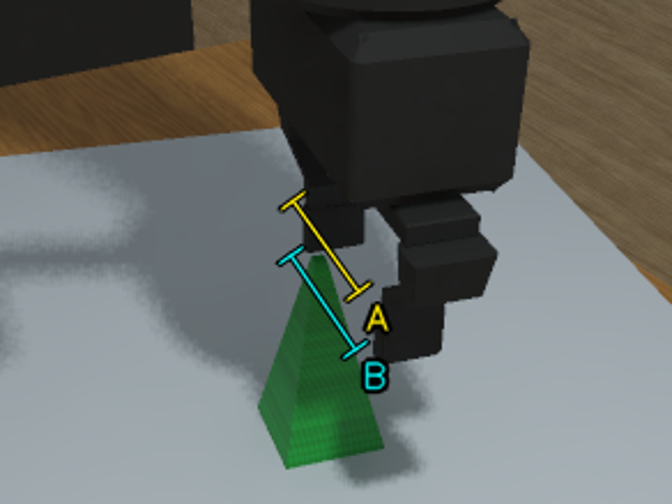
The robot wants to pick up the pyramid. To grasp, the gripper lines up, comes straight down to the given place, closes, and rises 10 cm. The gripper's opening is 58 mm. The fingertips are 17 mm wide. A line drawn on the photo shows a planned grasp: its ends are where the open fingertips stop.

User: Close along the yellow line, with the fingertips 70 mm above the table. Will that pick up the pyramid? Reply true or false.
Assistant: false
